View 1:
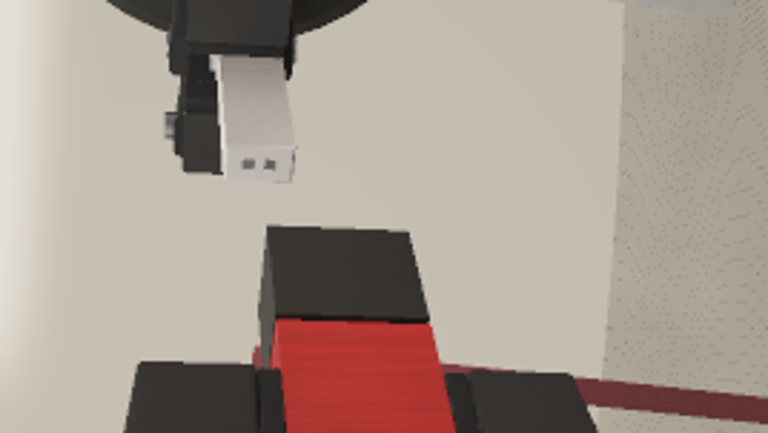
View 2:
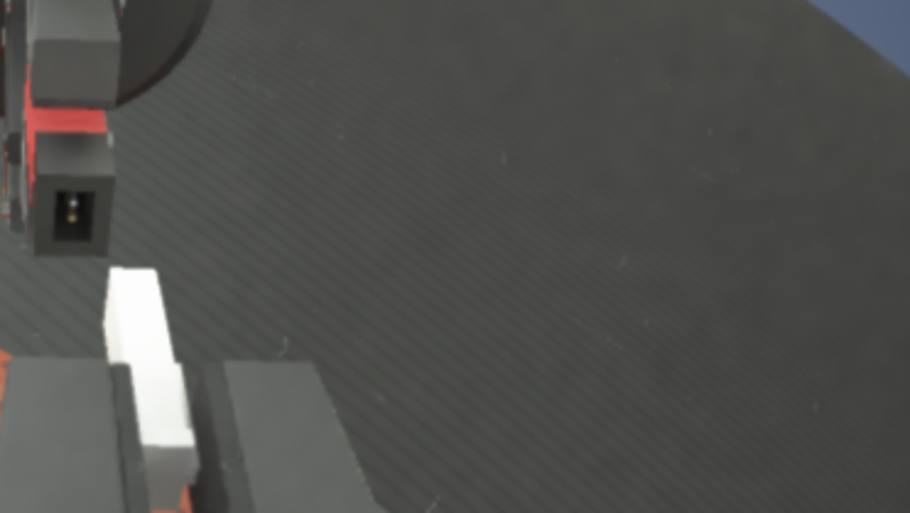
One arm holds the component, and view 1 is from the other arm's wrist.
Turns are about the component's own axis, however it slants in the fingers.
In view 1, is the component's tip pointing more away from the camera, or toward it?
Toward
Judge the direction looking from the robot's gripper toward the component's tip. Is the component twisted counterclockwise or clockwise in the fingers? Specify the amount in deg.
0°
